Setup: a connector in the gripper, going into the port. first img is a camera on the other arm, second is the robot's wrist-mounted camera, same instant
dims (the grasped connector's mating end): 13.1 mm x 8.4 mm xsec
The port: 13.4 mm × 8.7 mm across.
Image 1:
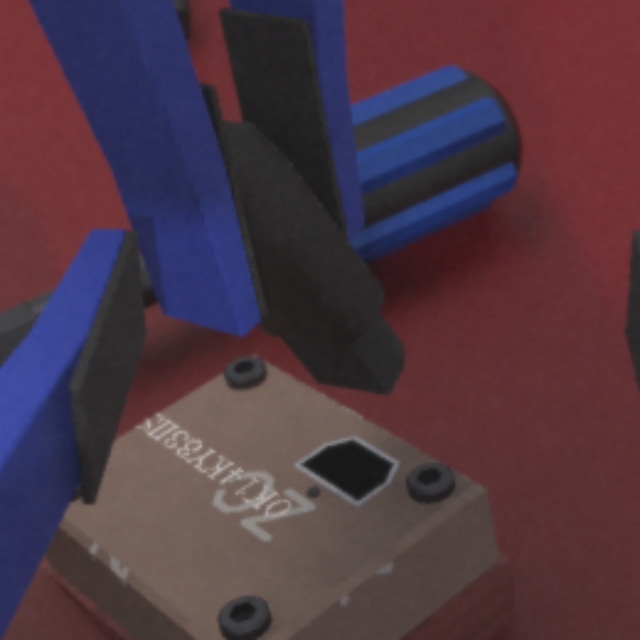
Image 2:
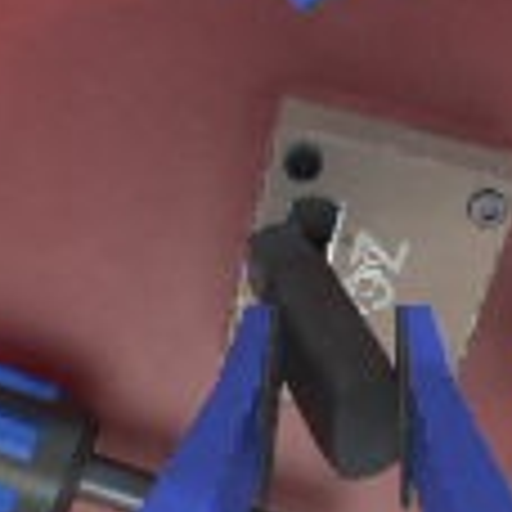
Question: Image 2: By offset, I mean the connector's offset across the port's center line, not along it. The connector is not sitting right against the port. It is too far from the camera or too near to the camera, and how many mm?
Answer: Too near to the camera, by 1.3 mm.
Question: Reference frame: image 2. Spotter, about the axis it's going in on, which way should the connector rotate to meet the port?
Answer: Clockwise
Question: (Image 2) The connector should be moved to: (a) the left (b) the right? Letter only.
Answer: b
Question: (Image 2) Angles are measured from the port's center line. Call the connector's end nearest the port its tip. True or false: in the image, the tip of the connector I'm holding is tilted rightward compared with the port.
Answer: False
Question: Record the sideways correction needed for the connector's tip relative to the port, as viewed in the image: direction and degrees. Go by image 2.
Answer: Right, 21°
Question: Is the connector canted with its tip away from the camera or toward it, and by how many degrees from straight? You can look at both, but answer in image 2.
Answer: Tip toward the camera, 4°
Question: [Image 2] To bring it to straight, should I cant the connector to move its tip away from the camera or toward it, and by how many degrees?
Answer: Tip away from the camera, 4°
